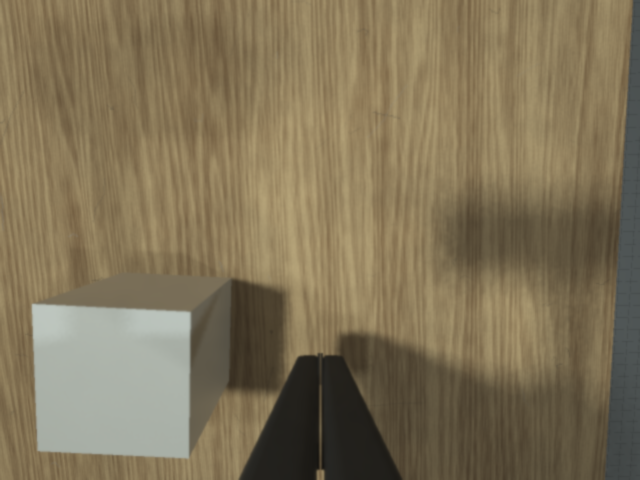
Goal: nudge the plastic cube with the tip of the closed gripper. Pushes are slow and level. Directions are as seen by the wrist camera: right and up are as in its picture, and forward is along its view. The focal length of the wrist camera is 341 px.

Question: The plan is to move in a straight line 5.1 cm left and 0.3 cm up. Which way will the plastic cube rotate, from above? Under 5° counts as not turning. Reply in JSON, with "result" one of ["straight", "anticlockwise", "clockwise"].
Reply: {"result": "straight"}

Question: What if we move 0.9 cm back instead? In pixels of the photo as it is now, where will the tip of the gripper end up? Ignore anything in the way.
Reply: (320, 374)
